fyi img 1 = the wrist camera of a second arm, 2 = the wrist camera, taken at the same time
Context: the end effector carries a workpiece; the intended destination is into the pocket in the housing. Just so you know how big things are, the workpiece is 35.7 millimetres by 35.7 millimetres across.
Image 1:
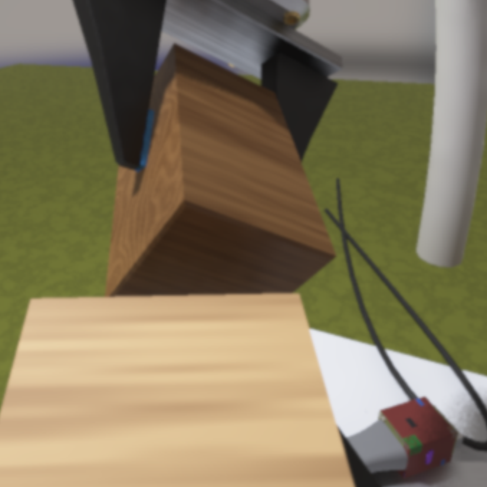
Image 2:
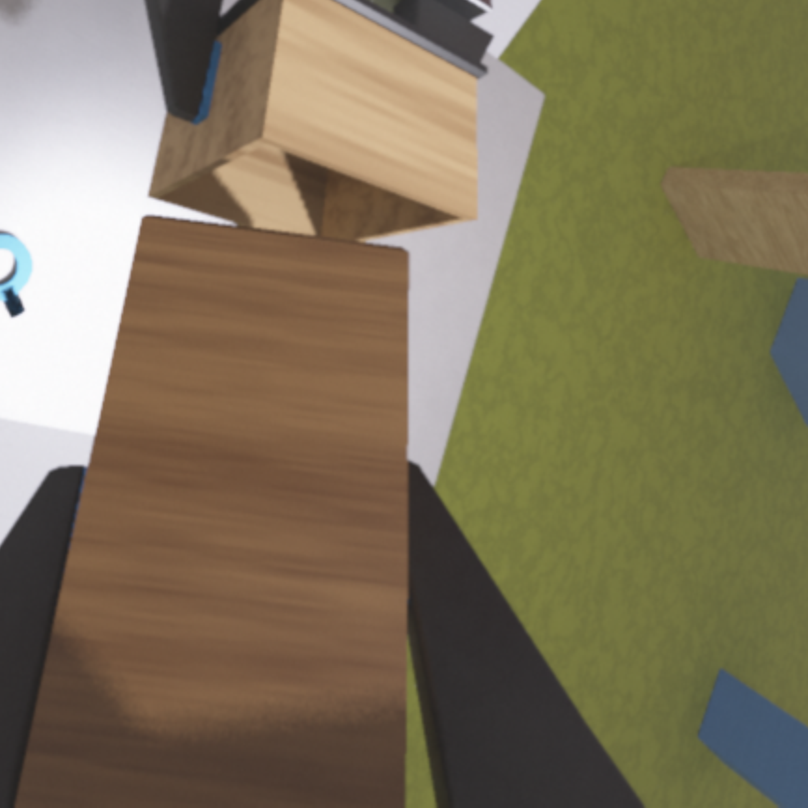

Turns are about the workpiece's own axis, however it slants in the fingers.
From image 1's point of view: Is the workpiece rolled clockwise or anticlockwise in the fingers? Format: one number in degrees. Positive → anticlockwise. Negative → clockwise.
2
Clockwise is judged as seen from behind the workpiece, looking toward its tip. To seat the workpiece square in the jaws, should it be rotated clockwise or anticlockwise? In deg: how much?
2° anticlockwise
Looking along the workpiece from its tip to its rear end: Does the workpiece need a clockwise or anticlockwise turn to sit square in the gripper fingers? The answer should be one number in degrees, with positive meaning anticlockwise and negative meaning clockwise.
-2
